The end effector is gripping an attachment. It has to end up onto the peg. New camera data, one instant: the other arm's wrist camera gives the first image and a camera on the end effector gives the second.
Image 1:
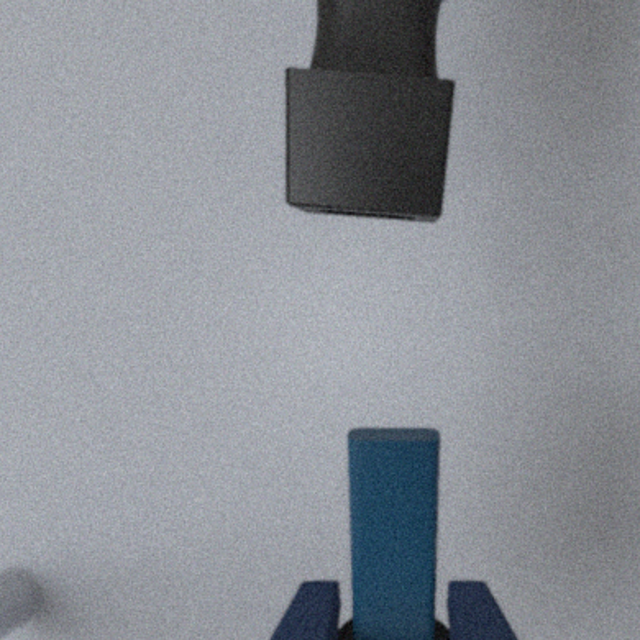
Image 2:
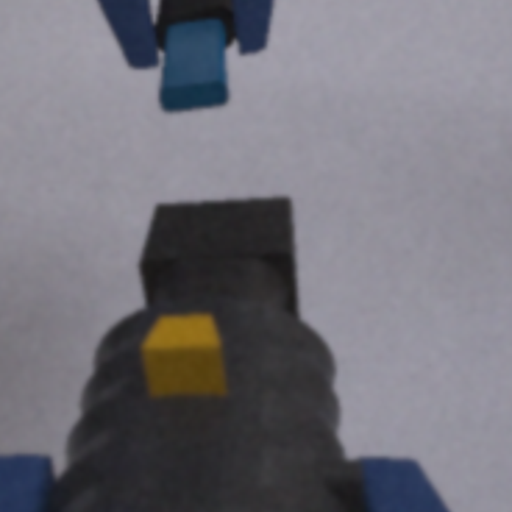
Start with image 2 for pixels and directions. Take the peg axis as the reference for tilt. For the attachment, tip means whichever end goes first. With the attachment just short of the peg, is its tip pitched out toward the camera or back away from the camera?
Back away from the camera

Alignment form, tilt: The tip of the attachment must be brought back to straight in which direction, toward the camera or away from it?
The tip must be brought back 3° toward the camera.

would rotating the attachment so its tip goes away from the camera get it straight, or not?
no

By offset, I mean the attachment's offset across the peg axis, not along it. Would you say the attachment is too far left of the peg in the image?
No

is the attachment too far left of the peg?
no

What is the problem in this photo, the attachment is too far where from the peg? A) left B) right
B

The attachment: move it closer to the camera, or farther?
Closer

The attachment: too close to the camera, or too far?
Too far

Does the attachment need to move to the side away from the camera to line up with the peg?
No

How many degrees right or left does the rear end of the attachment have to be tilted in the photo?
5° right.
